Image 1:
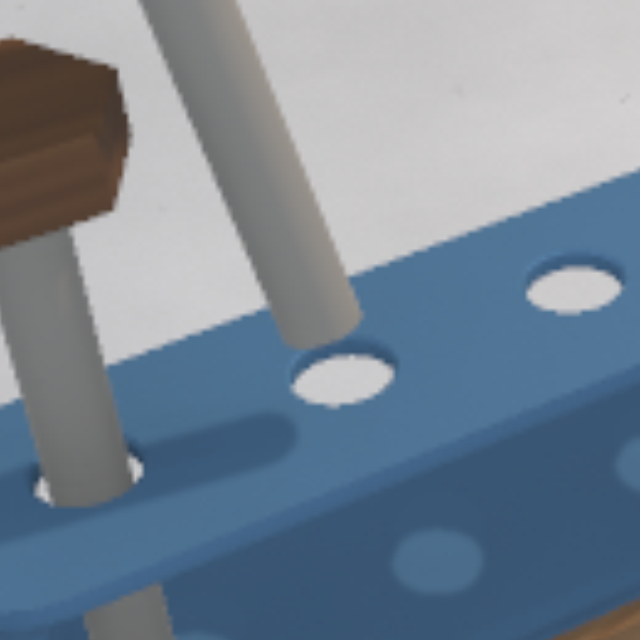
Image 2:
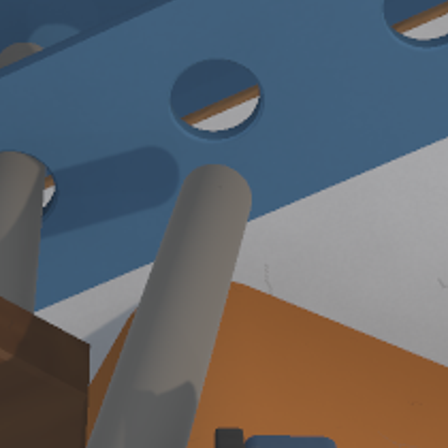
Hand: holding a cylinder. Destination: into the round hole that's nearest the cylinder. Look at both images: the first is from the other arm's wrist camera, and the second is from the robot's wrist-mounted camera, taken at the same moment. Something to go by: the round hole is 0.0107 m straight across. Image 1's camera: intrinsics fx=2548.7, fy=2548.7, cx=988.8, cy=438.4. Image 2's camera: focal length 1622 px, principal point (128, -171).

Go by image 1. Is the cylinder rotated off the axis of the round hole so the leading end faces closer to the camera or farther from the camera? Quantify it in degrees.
8 degrees closer
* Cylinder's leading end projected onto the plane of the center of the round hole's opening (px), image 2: (211, 146)
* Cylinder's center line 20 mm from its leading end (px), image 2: (187, 287)
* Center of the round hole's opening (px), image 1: (341, 369)
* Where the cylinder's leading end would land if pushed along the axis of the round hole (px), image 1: (336, 406)
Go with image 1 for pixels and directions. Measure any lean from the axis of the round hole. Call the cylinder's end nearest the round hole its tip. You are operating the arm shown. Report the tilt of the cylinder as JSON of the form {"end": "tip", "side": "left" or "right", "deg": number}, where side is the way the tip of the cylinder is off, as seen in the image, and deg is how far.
{"end": "tip", "side": "right", "deg": 11}
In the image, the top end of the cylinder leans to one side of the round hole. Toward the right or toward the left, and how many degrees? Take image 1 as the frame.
Toward the left, 11°
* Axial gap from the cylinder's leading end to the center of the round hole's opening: 0.0106 m
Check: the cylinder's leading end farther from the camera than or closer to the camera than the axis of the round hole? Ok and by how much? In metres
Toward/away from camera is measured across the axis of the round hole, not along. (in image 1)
0.0060 m closer
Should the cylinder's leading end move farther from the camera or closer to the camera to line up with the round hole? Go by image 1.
Farther
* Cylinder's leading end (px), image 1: (322, 325)
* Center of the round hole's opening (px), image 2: (215, 102)
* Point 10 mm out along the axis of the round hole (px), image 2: (220, 147)
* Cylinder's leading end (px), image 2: (216, 197)
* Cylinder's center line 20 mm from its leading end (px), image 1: (251, 152)
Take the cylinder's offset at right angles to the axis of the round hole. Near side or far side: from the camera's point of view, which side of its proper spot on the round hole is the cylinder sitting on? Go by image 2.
Far side
